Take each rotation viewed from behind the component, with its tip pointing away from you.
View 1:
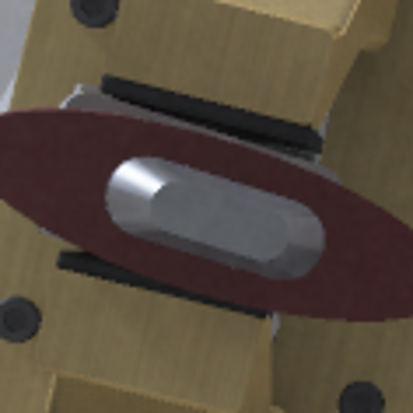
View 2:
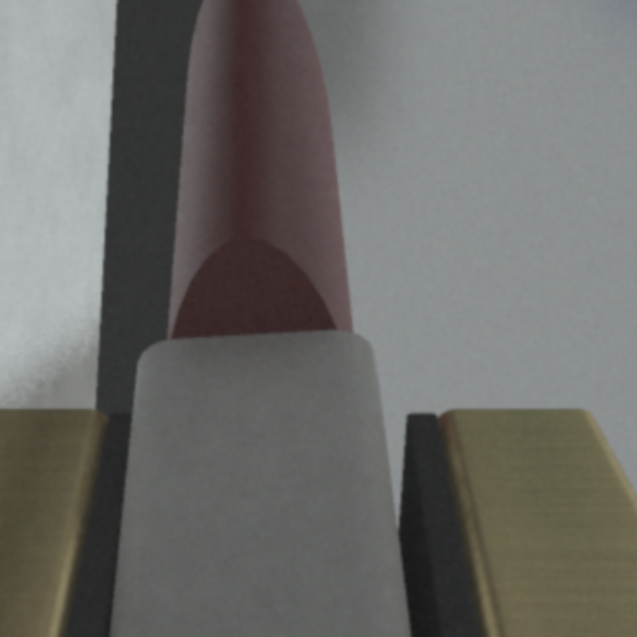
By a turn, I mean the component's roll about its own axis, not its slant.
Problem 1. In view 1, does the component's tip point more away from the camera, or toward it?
toward
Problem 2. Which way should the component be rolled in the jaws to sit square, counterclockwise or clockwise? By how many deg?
clockwise, 3 deg
